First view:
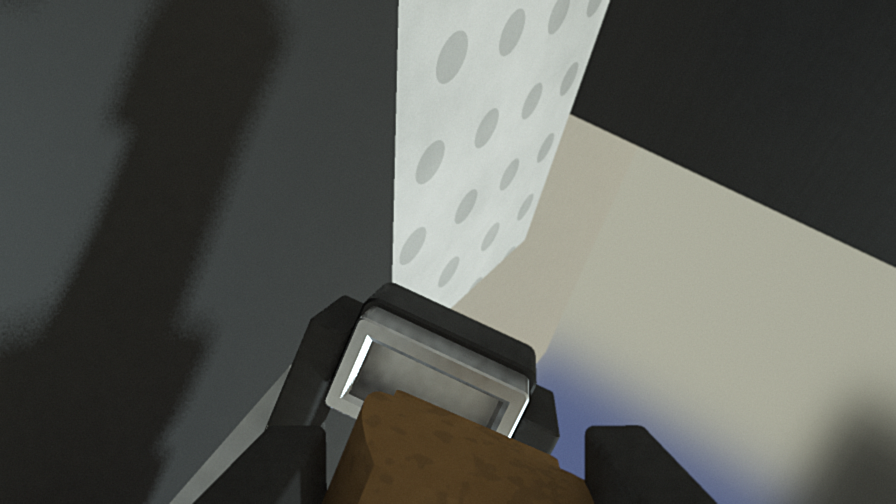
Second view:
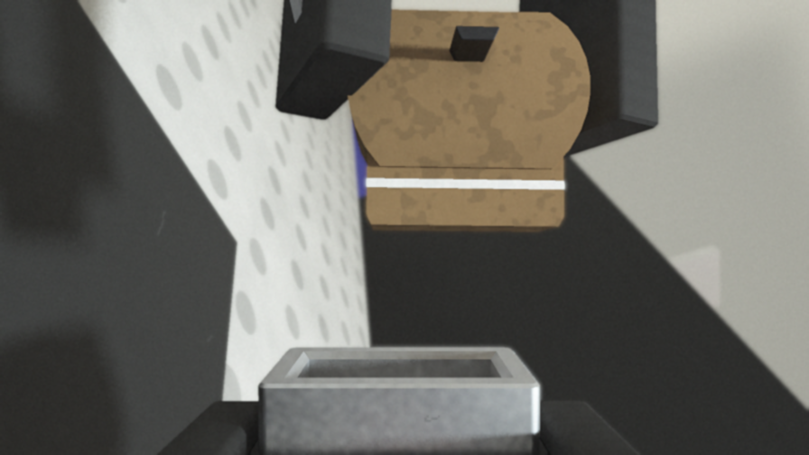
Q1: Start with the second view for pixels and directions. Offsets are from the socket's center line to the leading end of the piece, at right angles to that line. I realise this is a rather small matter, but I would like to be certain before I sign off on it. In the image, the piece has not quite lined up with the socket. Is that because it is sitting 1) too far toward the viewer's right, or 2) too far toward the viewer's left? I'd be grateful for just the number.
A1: 1
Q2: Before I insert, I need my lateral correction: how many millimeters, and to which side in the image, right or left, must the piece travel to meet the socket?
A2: 8 mm, left
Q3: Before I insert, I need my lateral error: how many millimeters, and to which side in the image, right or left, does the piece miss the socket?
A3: 8 mm, right
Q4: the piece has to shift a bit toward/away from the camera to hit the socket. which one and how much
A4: toward, 4 mm
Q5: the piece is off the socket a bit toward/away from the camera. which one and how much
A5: away, 4 mm
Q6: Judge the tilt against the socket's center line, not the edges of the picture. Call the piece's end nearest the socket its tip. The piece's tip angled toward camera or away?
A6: toward
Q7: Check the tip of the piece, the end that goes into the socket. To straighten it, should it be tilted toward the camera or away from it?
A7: Away from it
